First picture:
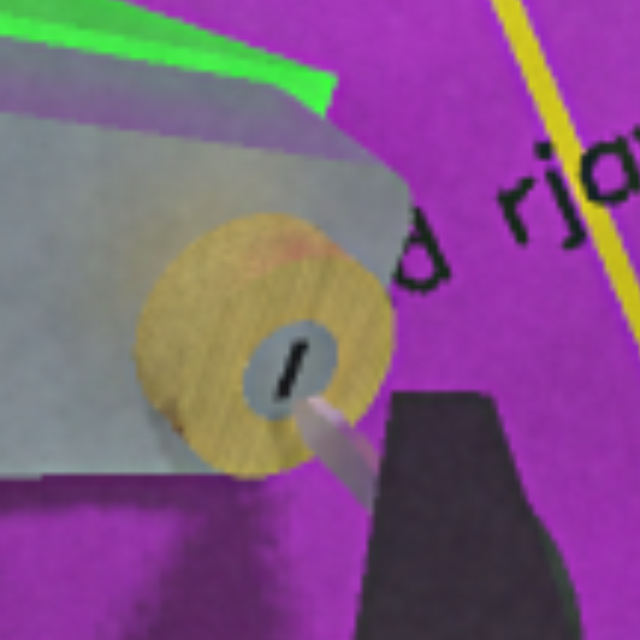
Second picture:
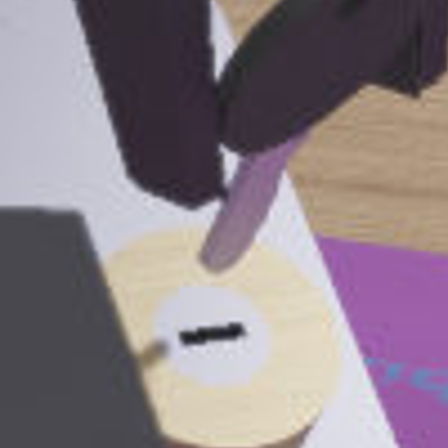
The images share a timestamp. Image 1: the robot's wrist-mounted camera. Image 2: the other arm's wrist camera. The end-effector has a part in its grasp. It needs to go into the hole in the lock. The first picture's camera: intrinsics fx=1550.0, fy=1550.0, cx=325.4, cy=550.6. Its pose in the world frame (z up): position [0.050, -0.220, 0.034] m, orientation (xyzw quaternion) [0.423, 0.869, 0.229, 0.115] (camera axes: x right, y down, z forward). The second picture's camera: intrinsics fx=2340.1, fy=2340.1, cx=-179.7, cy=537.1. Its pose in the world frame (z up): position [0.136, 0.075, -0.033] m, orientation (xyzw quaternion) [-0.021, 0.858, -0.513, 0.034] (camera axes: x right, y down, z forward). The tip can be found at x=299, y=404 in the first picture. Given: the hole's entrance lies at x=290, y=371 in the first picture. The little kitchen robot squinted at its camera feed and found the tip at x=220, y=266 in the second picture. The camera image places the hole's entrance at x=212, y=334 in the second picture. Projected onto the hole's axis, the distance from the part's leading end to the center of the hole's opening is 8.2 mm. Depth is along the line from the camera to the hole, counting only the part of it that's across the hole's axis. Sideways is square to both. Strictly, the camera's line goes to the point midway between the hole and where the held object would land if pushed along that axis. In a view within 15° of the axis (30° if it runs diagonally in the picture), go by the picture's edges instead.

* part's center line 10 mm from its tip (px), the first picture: x=345, y=449
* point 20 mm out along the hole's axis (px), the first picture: x=380, y=457
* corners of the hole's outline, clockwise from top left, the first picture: x=293, y=340, x=308, y=341, x=287, y=400, x=272, y=400
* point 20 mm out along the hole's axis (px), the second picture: x=260, y=233
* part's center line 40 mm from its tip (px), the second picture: x=326, y=33
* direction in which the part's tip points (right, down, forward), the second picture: [-0.11, 0.47, 0.87]
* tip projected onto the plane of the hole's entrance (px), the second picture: x=201, y=306
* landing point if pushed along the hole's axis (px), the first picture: x=264, y=370
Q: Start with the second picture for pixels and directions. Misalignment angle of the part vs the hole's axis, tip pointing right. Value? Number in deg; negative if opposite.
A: 0
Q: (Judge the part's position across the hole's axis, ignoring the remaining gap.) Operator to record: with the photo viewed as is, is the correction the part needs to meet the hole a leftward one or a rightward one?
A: Rightward
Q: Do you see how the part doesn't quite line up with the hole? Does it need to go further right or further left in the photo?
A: It needs to go further right.
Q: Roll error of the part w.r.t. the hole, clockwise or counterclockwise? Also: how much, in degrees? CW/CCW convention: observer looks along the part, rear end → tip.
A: counterclockwise, 21 degrees
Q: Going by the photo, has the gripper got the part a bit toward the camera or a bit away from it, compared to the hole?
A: A bit away from the camera, 3.1 mm.
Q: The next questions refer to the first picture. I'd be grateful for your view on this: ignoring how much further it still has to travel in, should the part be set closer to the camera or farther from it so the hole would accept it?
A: farther
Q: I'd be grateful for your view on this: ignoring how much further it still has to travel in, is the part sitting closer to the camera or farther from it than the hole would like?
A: closer
